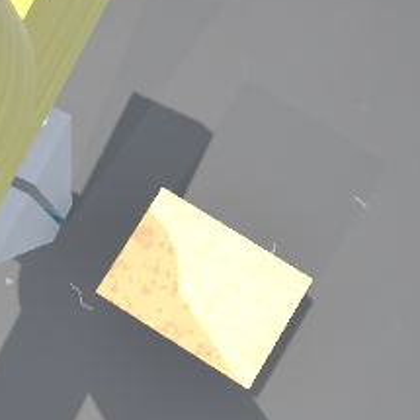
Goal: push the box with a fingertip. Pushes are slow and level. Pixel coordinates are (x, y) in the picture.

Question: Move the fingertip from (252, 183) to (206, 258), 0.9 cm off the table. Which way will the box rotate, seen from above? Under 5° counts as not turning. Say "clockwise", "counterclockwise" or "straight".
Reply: counterclockwise
